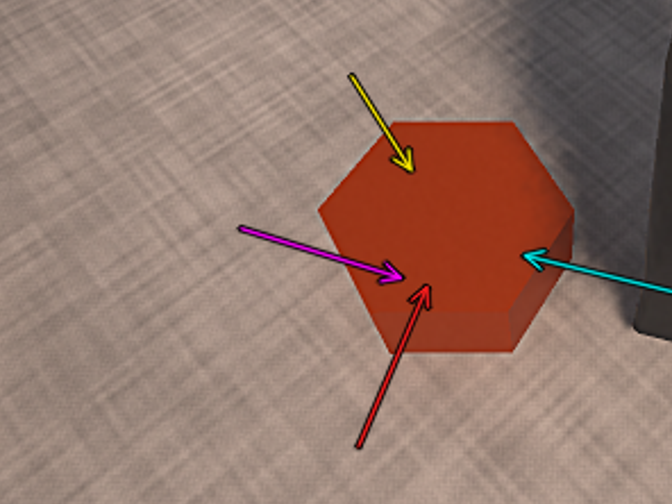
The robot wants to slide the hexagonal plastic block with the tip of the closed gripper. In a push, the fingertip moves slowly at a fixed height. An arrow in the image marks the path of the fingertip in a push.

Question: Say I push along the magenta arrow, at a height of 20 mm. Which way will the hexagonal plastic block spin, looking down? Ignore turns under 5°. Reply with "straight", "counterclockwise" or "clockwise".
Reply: counterclockwise
